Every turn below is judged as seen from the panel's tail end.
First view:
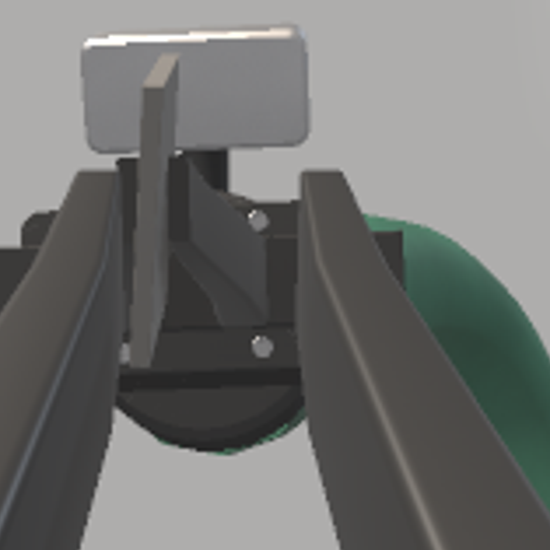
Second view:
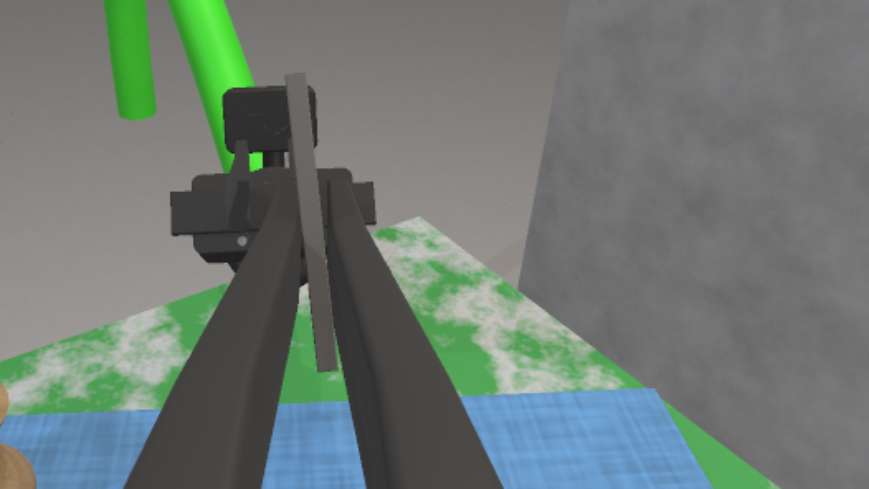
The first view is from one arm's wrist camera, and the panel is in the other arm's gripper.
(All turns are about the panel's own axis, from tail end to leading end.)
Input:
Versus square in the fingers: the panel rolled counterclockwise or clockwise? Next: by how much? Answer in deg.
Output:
6° counterclockwise
